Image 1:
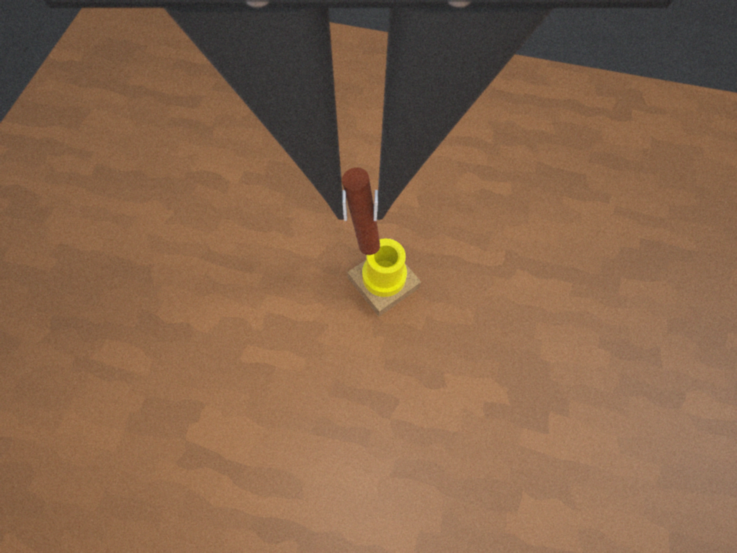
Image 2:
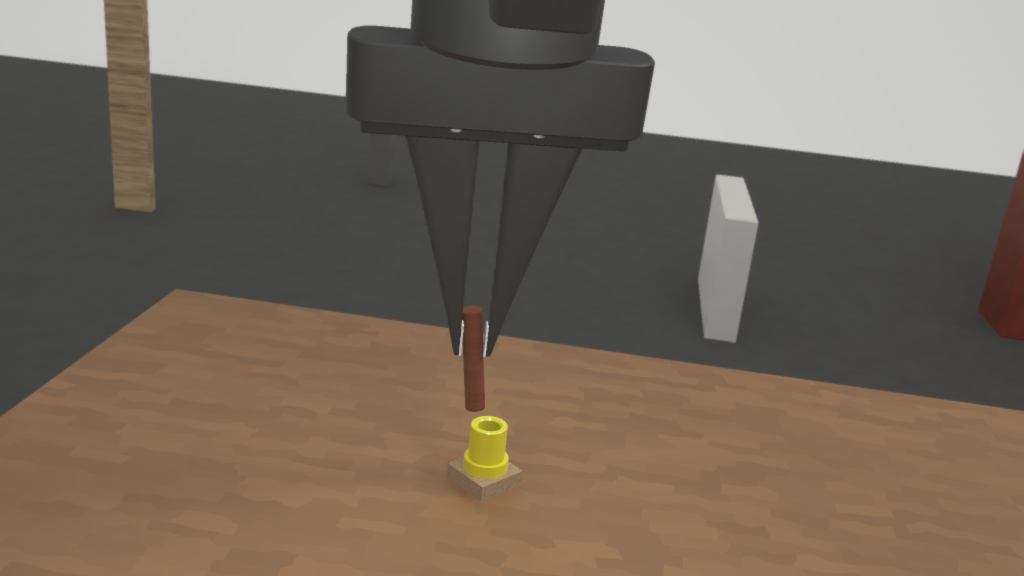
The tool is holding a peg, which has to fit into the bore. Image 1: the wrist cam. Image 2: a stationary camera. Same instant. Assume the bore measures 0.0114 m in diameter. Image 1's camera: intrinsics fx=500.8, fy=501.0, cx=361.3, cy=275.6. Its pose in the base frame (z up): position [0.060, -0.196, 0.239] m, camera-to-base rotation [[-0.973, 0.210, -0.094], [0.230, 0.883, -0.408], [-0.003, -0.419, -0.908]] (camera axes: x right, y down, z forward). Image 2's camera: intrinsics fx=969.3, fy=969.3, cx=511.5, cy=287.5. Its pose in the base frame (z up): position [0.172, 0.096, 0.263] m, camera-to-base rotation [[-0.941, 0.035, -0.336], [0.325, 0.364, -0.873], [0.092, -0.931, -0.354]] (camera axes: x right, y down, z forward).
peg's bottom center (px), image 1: [369, 245]
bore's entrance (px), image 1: [386, 255]
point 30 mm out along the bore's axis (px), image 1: [389, 221]
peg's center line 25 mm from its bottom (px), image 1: [363, 216]
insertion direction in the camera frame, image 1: [0.00, 0.42, 0.91]
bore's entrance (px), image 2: [489, 424]
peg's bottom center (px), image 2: [475, 407]
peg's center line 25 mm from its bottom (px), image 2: [473, 360]
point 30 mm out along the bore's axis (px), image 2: [494, 369]
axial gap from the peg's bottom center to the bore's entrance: 9.3 mm
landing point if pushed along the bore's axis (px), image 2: [473, 423]
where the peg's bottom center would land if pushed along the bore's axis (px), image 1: [369, 255]
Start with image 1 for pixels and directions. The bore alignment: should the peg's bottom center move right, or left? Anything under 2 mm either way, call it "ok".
right
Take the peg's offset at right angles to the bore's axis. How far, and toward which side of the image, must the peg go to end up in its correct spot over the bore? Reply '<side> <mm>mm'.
right 7.7mm
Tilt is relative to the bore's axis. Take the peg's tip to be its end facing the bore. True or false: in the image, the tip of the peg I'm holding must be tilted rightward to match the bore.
False
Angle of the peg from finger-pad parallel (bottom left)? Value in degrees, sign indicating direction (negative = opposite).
-6
